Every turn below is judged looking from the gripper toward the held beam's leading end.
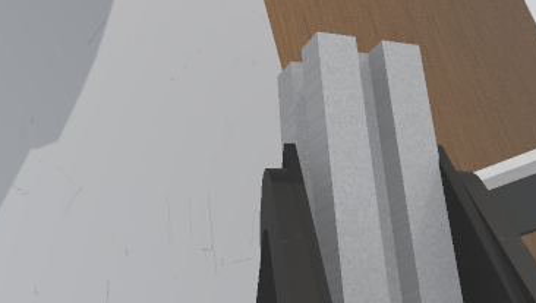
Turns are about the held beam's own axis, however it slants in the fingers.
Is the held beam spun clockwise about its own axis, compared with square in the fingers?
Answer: Yes

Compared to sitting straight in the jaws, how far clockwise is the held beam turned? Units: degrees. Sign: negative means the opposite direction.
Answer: 14
